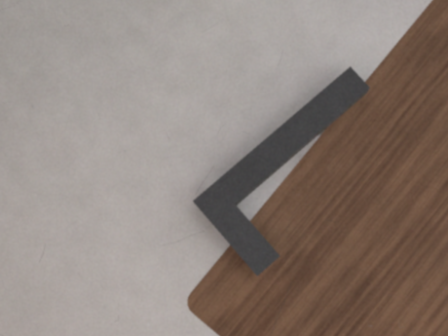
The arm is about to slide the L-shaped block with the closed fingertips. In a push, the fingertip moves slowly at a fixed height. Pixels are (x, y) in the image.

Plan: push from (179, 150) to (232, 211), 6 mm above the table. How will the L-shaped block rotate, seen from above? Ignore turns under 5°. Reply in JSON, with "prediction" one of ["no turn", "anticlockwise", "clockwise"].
{"prediction": "anticlockwise"}
